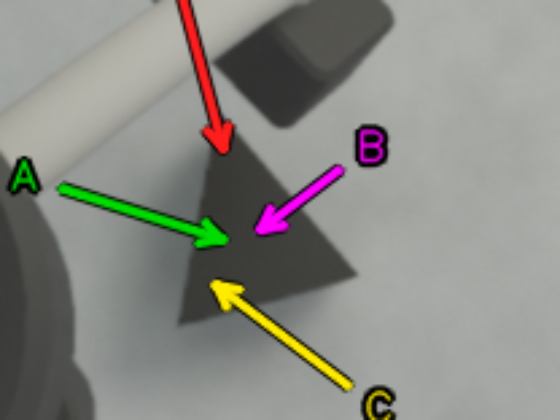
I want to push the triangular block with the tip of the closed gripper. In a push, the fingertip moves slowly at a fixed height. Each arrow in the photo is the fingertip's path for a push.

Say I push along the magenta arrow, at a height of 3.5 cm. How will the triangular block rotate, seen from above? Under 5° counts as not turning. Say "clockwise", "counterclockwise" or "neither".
neither
